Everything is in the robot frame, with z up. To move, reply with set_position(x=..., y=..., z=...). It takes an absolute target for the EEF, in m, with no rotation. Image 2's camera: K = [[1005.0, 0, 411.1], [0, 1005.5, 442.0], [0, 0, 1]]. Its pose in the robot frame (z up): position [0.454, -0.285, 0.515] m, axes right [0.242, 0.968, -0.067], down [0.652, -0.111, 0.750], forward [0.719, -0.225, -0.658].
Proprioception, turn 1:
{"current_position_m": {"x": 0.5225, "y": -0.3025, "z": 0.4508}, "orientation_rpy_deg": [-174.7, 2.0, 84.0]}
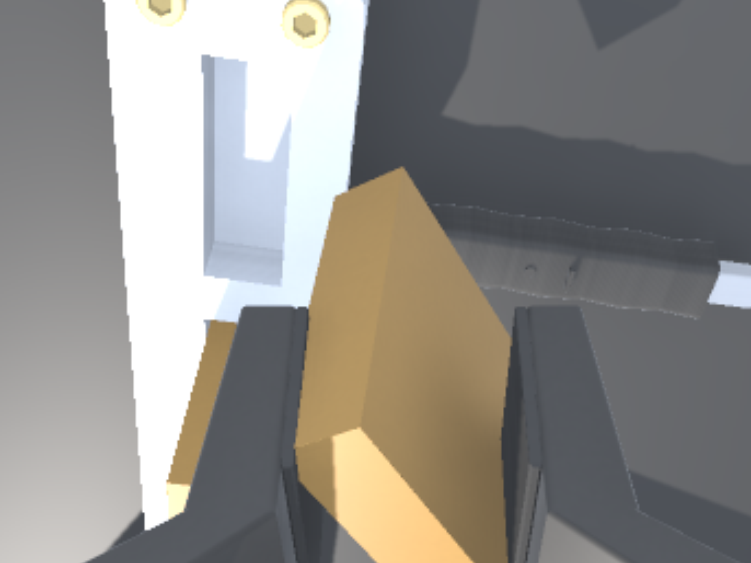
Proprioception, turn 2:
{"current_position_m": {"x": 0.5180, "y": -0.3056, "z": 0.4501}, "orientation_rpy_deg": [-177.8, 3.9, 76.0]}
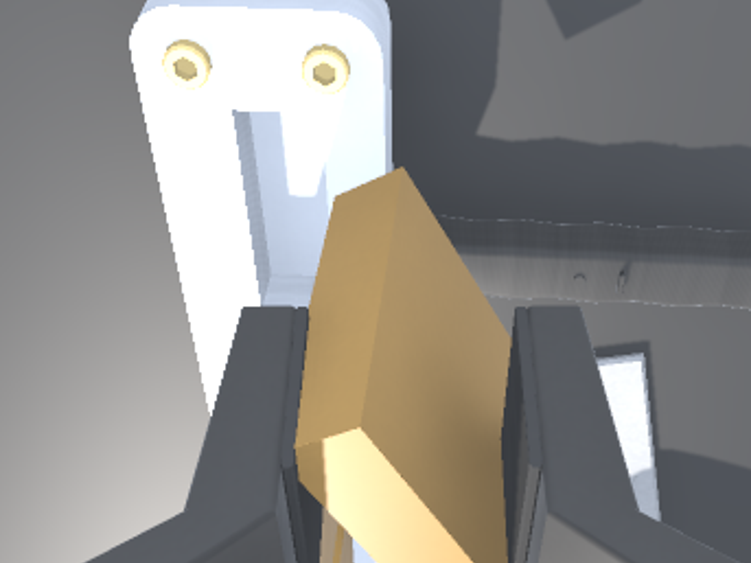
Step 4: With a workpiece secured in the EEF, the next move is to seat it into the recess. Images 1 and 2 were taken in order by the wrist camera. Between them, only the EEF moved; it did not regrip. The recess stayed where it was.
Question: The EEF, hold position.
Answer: set_position(x=0.5180, y=-0.3056, z=0.4501)
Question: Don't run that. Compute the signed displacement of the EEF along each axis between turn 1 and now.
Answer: {"x": -0.0045, "y": -0.0031, "z": -0.0007}
